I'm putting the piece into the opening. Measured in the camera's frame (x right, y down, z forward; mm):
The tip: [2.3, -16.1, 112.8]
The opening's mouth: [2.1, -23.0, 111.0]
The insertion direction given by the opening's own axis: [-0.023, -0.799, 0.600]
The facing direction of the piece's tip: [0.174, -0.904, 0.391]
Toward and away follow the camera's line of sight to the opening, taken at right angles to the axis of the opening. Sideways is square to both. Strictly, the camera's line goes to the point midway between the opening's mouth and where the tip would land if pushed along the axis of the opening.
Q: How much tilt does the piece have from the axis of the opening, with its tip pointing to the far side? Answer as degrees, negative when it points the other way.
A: -12.9
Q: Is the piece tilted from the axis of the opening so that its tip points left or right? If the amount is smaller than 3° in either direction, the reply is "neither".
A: Right
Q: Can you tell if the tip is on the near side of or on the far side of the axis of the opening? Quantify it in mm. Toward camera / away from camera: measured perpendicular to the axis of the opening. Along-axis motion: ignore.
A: Far side, 5.6 mm
